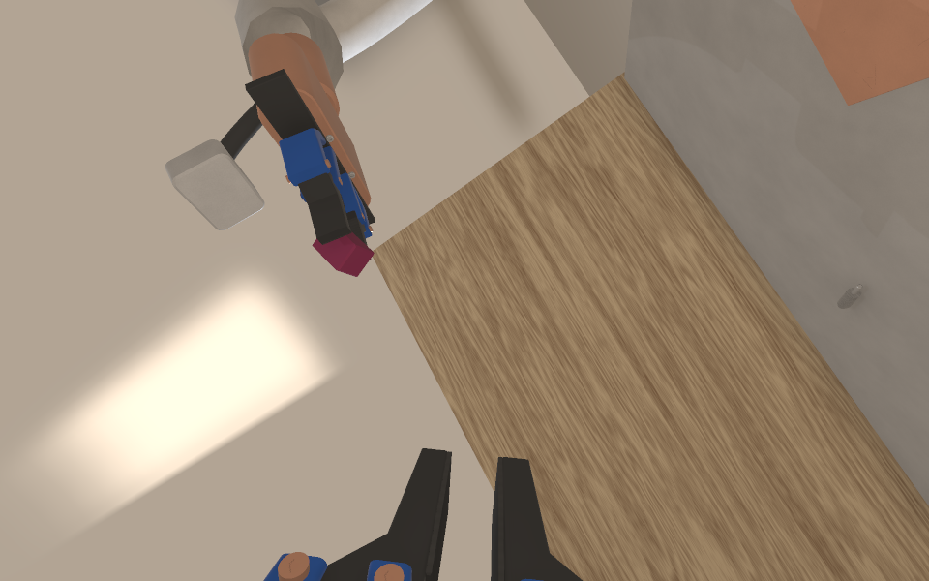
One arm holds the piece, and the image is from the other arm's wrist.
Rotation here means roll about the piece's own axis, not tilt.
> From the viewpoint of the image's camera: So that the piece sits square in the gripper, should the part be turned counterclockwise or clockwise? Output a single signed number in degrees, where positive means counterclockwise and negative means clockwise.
-20
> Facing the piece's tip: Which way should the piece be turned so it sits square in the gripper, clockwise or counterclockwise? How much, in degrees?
clockwise, 20°
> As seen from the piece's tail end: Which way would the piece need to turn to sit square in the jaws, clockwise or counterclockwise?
counterclockwise
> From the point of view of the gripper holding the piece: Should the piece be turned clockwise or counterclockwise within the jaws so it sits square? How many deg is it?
counterclockwise, 20°
